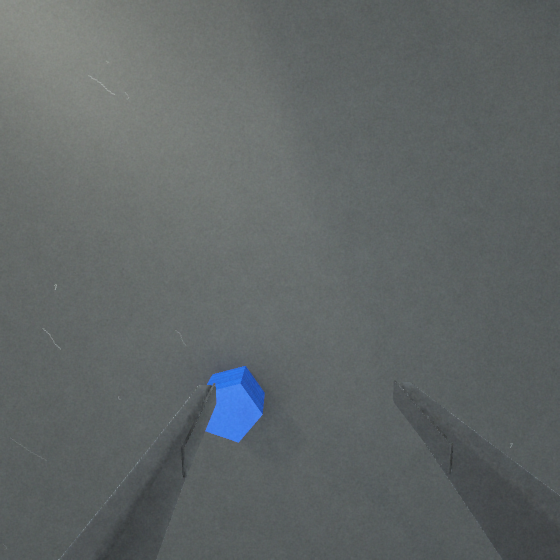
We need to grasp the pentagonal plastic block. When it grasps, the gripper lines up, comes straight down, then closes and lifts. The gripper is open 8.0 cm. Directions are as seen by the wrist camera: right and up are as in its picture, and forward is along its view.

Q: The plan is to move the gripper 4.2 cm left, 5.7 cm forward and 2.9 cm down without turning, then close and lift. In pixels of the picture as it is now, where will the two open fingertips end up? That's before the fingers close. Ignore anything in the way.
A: (177, 396) and (293, 394)

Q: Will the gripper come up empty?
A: No
